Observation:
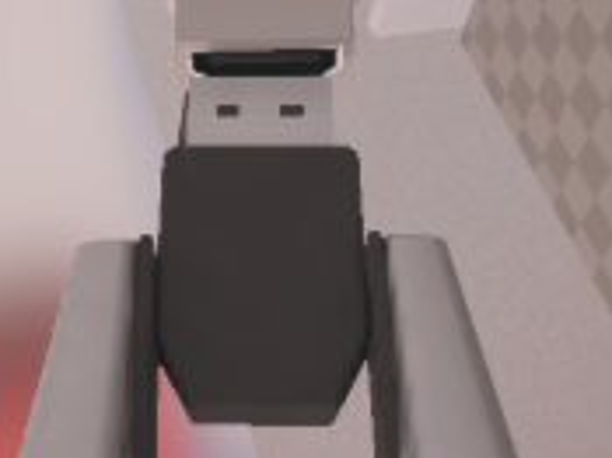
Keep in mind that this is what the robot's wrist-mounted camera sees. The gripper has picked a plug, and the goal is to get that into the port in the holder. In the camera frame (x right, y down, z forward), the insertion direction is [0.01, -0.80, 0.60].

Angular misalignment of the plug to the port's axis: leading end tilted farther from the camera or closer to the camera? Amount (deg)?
0 deg

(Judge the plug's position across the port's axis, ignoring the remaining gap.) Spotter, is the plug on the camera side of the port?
No

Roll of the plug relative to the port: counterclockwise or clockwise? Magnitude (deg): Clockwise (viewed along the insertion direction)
0 deg

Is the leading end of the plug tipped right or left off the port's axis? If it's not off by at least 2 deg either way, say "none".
none

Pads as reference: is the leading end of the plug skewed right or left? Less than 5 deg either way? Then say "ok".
ok

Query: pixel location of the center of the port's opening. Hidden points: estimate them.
(264, 64)

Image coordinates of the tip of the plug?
(260, 88)

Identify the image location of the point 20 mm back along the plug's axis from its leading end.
(260, 268)

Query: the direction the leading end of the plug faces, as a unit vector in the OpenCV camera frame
[0.03, -0.81, 0.59]

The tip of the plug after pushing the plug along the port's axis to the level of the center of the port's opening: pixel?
(259, 75)
